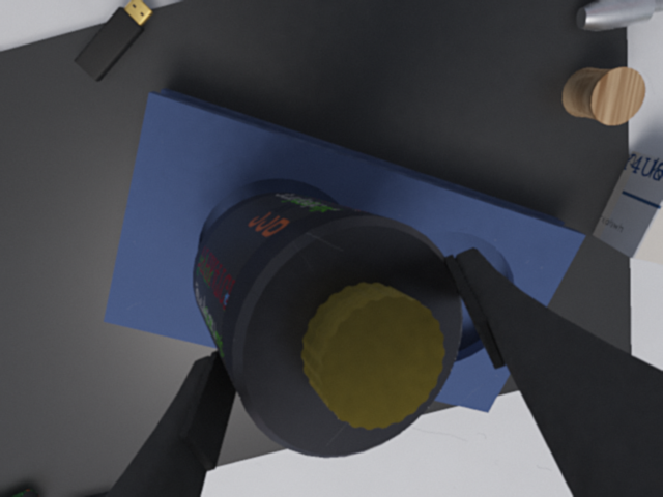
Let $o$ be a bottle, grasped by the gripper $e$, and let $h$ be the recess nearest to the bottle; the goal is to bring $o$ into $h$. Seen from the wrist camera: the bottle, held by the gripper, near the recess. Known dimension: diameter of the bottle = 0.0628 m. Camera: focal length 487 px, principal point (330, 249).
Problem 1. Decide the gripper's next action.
Tilt the bottle's back end 17° left and 12° away from the camera, pivoting on its leading end. Then guide it straight in.
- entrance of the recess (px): (279, 257)
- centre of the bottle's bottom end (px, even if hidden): (276, 273)
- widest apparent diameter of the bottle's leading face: 154 px
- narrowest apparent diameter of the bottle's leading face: 143 px
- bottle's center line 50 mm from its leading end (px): (325, 313)
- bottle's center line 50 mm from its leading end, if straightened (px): (271, 345)
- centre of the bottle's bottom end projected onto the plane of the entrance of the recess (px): (277, 256)
